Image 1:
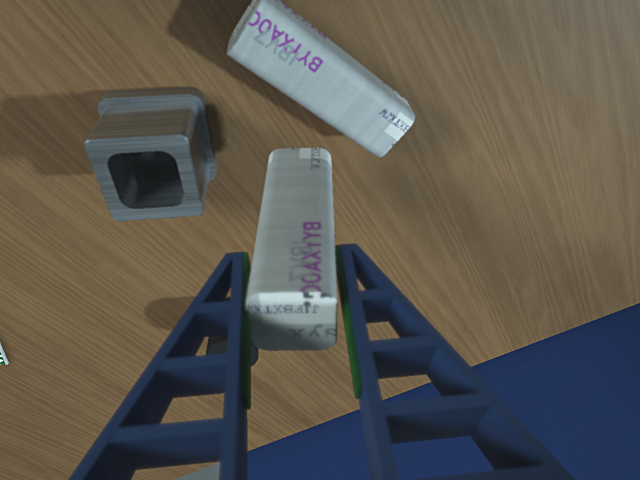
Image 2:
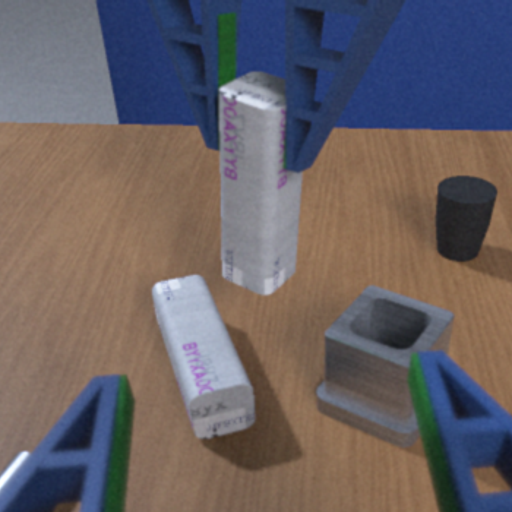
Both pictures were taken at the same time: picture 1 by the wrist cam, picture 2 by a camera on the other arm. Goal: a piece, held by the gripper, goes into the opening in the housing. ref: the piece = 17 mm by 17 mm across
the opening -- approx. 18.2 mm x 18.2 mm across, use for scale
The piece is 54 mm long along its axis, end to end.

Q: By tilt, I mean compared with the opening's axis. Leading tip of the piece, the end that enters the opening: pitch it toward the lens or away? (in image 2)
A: Toward the lens
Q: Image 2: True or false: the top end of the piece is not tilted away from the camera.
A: True
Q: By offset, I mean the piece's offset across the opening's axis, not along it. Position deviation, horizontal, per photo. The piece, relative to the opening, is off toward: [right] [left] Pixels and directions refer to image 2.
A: Left
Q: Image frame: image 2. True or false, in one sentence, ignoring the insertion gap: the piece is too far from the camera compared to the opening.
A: True, it is too far from the camera.
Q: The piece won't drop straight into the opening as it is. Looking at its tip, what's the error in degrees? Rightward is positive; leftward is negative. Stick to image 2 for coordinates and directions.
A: -4°
